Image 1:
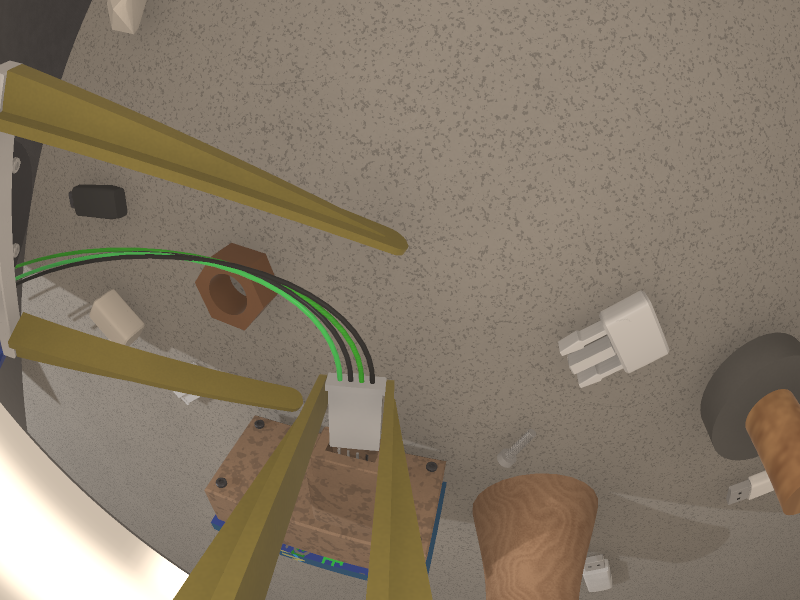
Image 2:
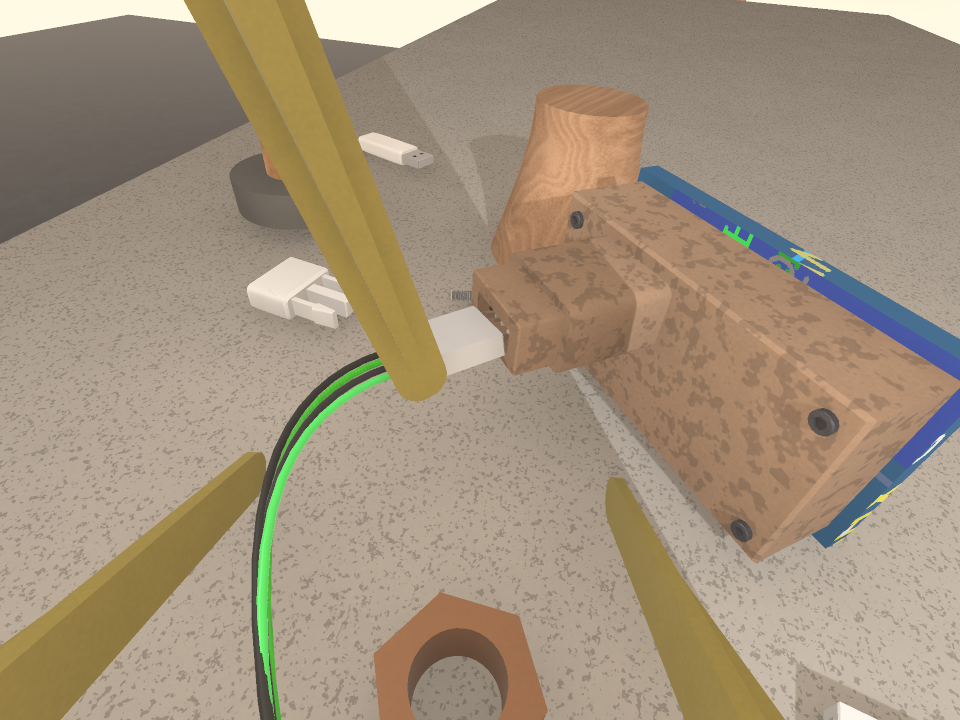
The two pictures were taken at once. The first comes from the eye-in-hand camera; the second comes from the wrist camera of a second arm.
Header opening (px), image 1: [352, 449]
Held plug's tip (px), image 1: [355, 443]
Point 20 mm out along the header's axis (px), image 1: [352, 403]
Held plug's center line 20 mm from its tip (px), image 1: [356, 392]
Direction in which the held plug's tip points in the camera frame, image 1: [-0.07, 0.92, 0.40]
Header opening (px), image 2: [492, 321]
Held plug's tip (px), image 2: [489, 329]
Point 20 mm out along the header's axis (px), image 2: [404, 342]
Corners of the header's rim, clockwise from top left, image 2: [478, 290], [509, 331], [506, 354], [477, 312]
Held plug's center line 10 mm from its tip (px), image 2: [448, 342]
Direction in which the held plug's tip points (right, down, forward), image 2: [0.90, -0.32, 0.29]
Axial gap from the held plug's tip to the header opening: 0.4 mm
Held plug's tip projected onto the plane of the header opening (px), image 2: [491, 328]
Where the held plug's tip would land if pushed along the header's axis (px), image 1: [355, 444]
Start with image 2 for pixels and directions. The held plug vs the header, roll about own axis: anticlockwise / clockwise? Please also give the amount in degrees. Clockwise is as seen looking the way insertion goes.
Anticlockwise, 11°
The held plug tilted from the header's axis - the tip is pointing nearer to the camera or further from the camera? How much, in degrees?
Nearer, 3°
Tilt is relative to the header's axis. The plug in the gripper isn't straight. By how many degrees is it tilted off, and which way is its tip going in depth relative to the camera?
3°, tip toward the camera
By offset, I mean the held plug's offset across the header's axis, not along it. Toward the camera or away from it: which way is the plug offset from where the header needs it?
Away
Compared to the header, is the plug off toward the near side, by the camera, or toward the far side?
Toward the far side, 1.5 mm.
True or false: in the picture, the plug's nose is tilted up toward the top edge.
True
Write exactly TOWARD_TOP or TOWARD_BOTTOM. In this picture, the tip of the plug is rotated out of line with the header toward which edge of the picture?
TOWARD_TOP
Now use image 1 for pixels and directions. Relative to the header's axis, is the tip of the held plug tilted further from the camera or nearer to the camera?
Nearer
